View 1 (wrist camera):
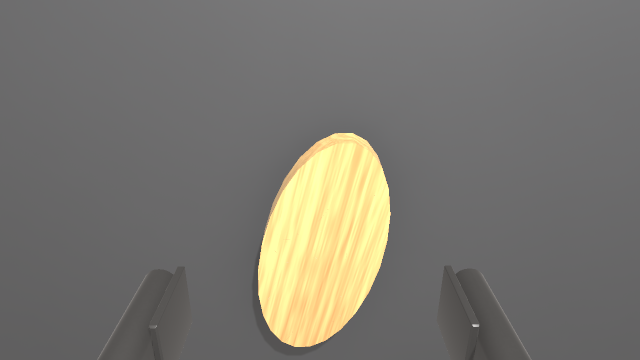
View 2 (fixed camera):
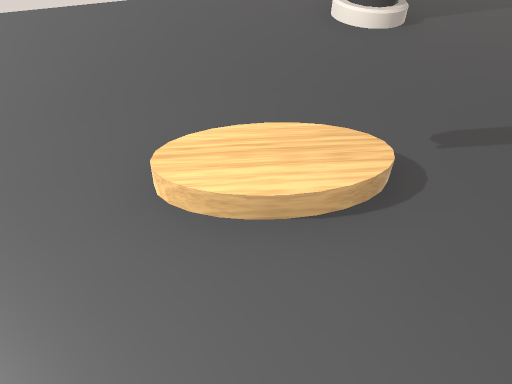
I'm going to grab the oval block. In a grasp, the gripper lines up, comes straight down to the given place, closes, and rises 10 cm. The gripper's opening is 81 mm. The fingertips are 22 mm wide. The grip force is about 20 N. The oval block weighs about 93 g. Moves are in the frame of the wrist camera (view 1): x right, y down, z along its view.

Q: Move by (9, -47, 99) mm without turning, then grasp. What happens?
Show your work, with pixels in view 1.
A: Open fingertips: (259, 161) and (407, 161)
Their height above the table: 20 mm
Way in: clear.
Between the pads: nothing. They close 2 mm short of it.
Answer: The fingers miss it, and close on air.

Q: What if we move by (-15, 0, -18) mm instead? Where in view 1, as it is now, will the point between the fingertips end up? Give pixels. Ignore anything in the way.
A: (262, 309)

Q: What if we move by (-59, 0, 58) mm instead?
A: (186, 261)
